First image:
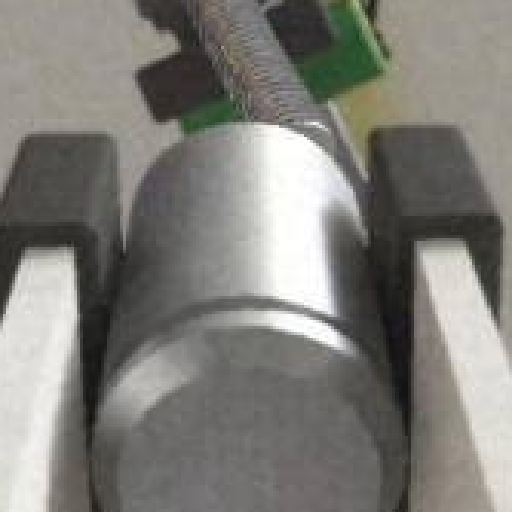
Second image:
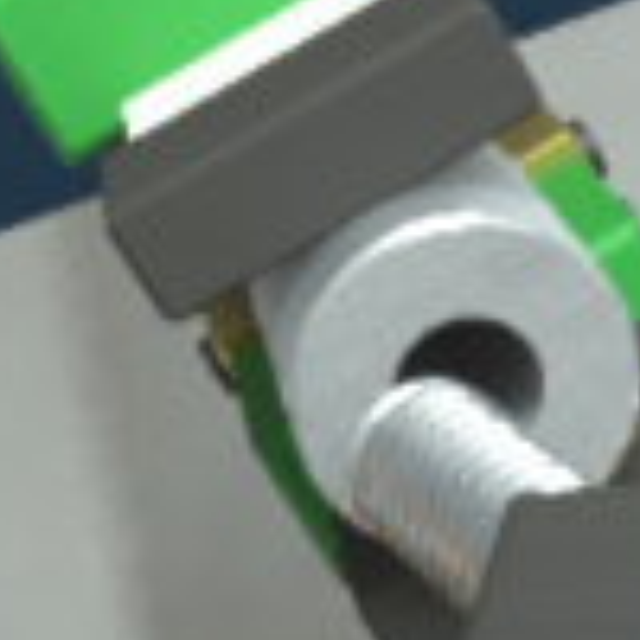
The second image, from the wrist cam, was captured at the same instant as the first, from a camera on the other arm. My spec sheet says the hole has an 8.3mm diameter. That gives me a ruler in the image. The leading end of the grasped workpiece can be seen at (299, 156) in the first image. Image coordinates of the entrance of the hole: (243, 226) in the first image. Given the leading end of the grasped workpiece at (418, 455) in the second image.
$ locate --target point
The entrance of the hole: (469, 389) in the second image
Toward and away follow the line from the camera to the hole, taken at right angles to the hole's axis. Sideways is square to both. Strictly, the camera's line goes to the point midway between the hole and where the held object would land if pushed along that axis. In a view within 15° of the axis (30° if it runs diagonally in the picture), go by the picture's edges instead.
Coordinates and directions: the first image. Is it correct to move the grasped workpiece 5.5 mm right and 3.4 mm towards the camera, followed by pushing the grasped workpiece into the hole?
No. That move goes the wrong way. Tilt the grasped workpiece's rear end 14° right and 15° away from the camera, pivoting on its tip. Move the grasped workpiece 5.5 mm left and 3.4 mm towards the camera. Then push it straight in.
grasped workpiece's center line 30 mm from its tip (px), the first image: (221, 7)
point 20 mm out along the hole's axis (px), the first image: (241, 132)
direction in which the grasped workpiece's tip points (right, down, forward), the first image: [0.27, 0.51, -0.82]
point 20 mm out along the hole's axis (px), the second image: (534, 511)
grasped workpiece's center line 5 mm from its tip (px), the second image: (470, 497)
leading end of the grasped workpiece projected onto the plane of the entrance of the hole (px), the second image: (365, 333)
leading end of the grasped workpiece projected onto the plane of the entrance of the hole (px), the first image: (312, 258)
